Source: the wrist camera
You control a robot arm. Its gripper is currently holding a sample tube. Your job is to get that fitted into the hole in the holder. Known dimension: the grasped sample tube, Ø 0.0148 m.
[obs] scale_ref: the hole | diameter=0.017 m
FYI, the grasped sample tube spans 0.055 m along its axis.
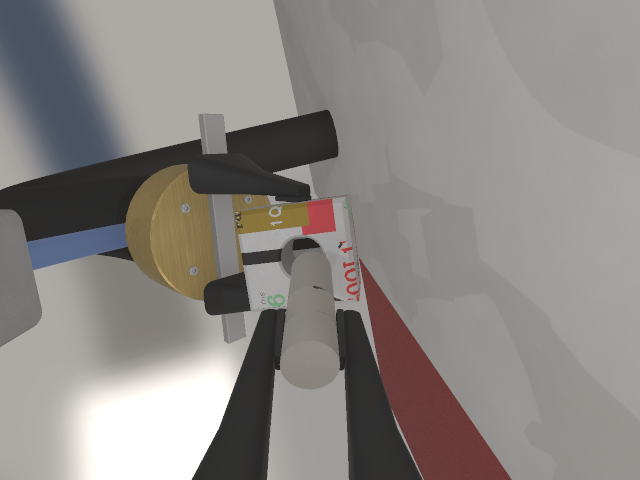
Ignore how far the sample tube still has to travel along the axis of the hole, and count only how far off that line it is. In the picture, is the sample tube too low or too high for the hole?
It's too low in the picture.
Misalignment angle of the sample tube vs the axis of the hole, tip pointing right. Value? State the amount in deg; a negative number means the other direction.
-8
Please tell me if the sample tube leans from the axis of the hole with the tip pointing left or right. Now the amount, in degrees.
Left, 8°
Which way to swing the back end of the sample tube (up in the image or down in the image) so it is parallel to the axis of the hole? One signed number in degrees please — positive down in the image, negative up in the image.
-13
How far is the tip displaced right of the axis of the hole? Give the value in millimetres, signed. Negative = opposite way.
4
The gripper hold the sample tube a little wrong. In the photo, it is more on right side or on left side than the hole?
Right side
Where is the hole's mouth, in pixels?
(301, 258)
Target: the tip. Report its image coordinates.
(311, 268)
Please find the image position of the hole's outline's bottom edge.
(302, 280)
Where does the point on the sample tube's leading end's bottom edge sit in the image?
(311, 284)
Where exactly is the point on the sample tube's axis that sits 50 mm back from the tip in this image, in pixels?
(310, 353)
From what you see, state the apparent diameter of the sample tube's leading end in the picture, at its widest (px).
35 px
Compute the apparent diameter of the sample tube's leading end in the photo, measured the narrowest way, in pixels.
32 px
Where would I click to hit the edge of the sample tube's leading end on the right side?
(329, 267)
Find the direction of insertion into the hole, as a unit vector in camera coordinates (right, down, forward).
[0.12, -0.15, 0.98]
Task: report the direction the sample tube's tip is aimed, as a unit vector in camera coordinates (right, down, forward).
[-0.01, -0.38, 0.93]
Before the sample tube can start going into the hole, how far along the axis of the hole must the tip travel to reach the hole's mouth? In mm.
Hard to tell when looking along the axis: roughly 0 to 16 mm. A look from the side would help.
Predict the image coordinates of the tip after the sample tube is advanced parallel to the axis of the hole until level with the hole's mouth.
(312, 266)
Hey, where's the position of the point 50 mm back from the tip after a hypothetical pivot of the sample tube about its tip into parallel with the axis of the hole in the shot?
(282, 311)
